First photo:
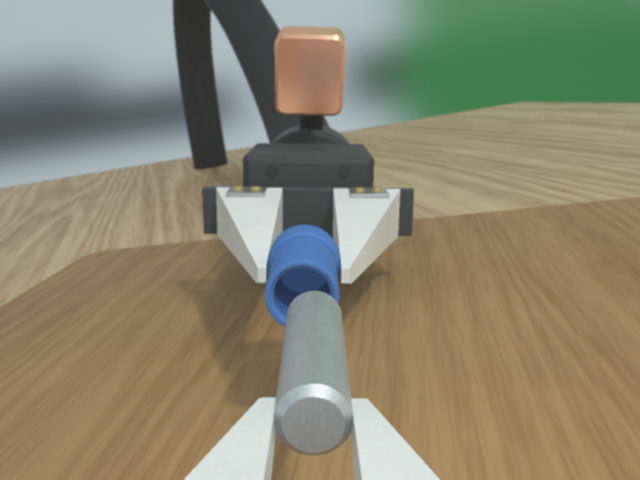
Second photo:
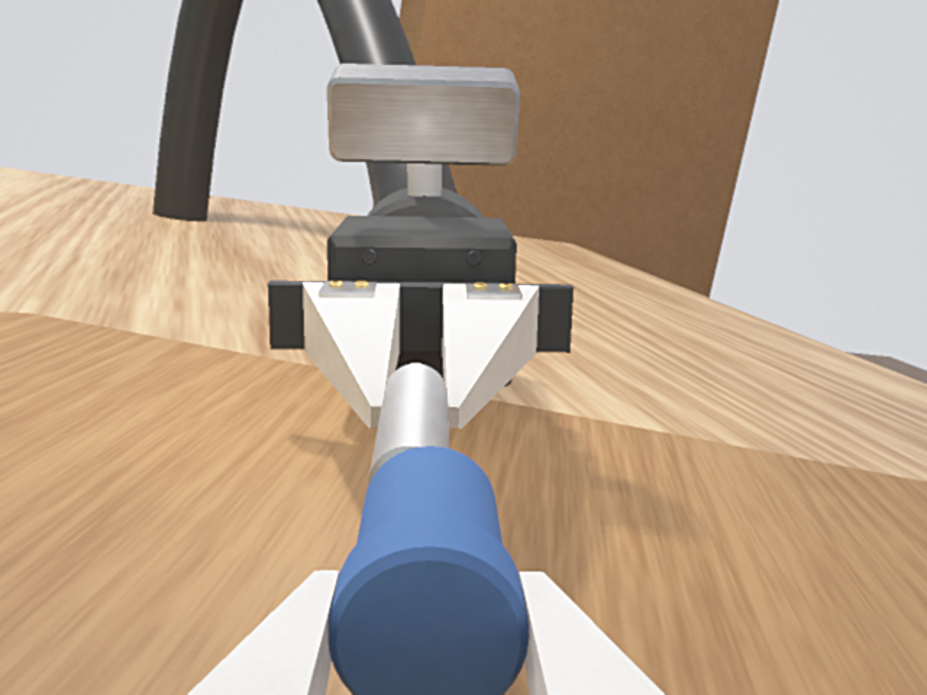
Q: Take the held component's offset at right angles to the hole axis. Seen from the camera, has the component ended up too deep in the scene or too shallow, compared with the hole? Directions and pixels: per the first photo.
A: Too deep

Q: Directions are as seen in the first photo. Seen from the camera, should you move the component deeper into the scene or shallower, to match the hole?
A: Shallower

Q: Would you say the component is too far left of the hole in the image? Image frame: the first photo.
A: No

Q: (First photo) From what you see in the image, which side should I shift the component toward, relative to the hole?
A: The left

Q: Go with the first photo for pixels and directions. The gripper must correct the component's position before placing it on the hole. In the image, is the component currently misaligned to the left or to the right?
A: To the right
